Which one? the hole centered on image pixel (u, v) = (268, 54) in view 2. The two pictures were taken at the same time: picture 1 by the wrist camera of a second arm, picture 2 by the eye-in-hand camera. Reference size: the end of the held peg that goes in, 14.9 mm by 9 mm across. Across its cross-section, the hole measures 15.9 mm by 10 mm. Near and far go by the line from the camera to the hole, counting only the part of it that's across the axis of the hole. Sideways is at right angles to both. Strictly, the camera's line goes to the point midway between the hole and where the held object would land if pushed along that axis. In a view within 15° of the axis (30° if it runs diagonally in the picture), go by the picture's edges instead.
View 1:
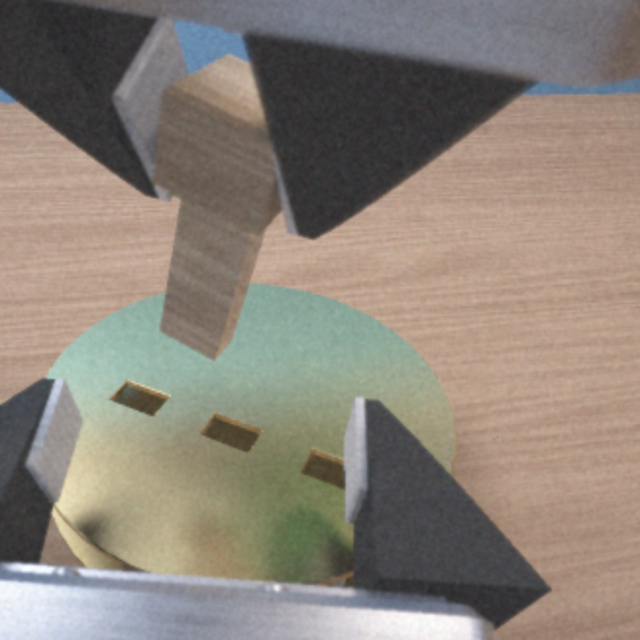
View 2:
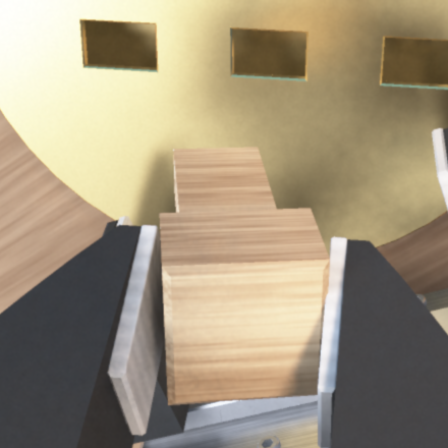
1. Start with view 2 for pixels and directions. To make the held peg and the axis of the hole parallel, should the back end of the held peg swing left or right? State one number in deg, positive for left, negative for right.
13
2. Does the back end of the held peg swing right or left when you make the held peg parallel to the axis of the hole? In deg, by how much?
13° left
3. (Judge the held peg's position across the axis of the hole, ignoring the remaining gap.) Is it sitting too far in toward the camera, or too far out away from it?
Too far out away from it
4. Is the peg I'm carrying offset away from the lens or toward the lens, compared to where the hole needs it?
It's offset away from the lens.
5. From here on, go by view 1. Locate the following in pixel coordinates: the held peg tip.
(196, 335)
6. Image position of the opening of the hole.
(231, 431)
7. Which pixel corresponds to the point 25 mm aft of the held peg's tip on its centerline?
(216, 250)
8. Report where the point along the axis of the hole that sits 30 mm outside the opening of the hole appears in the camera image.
(232, 355)
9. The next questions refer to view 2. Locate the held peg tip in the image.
(216, 171)
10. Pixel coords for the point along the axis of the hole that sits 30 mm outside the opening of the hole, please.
(250, 94)
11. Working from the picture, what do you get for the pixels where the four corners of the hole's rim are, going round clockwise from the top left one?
(232, 29), (306, 33), (305, 79), (232, 75)
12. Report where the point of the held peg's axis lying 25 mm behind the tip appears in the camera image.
(227, 232)
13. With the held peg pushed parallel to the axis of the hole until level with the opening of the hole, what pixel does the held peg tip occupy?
(247, 102)
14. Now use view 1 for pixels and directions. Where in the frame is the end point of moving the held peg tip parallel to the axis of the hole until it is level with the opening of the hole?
(201, 451)
